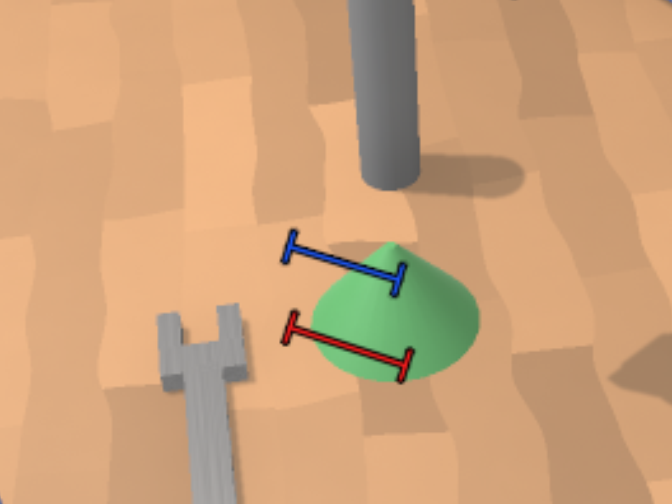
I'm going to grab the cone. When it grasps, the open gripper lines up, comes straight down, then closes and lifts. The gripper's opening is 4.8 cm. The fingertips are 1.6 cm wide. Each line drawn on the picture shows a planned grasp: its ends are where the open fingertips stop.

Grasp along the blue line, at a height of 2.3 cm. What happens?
A finger hits the cone on the way in.
